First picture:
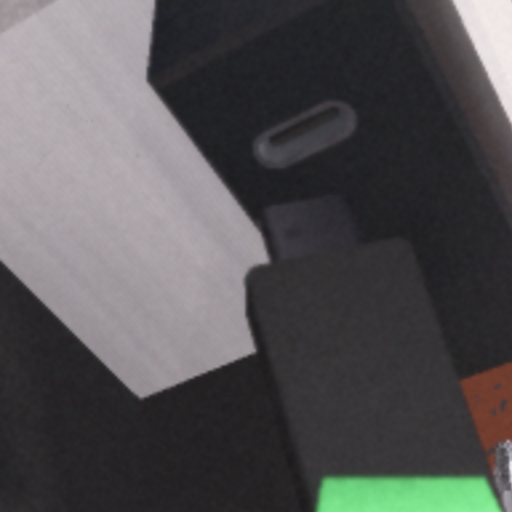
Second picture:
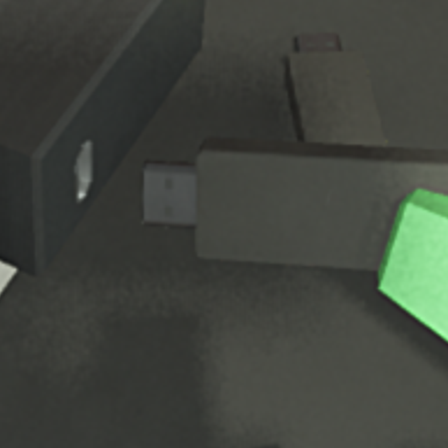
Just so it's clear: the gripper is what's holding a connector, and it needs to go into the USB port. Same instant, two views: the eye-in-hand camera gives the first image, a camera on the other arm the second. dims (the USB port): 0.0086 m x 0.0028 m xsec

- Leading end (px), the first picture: (303, 207)
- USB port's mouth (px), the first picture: (304, 135)
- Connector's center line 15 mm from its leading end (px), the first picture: (350, 354)
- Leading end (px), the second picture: (144, 192)
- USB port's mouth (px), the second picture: (83, 172)
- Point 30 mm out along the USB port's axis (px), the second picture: (305, 261)
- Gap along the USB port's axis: 8.0 mm
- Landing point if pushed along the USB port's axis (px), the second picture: (87, 170)
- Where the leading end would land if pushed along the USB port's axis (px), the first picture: (303, 147)
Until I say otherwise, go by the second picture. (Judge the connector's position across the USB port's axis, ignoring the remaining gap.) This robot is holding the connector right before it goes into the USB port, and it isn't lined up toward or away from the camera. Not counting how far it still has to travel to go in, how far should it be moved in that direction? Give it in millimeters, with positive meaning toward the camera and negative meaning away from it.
+1.2 mm
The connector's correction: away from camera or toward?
Toward the camera.
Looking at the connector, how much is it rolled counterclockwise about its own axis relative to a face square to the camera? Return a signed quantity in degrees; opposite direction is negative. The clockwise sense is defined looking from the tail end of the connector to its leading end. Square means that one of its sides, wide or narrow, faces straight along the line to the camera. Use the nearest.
18
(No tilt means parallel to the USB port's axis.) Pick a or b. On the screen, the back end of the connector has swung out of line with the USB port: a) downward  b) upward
b
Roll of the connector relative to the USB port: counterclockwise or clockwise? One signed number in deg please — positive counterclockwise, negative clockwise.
-30
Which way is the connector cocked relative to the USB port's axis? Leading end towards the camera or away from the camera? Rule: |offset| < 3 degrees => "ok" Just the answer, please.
Towards
